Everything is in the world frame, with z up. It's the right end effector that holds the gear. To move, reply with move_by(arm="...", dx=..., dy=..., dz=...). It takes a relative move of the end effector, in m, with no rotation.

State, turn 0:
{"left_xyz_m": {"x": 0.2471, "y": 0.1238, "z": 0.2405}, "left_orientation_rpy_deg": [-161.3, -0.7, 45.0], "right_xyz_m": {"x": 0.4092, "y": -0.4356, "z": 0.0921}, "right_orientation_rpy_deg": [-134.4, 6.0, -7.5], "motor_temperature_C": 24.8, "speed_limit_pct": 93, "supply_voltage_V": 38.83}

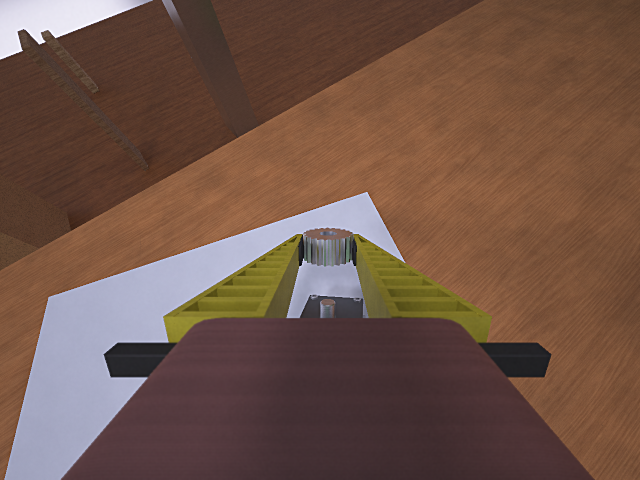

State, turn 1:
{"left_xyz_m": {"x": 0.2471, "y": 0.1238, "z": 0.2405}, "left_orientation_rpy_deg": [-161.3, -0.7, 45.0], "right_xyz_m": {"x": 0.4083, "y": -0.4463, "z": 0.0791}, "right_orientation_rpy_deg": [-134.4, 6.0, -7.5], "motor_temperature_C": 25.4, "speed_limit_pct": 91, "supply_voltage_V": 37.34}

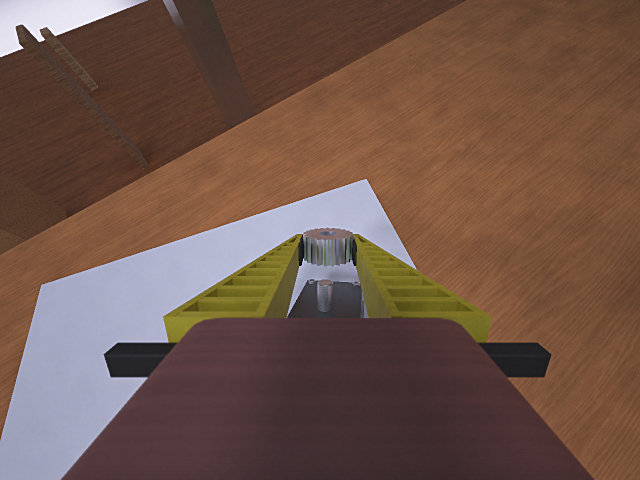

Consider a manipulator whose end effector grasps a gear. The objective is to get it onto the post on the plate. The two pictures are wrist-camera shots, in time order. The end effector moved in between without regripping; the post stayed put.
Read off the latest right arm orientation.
[-134.4, 6.0, -7.5]
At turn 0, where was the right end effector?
{"x": 0.4092, "y": -0.4356, "z": 0.0921}
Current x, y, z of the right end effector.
{"x": 0.4083, "y": -0.4463, "z": 0.0791}
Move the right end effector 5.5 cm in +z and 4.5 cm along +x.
move_by(arm="right", dx=0.0450, dy=0.0000, dz=0.0550)
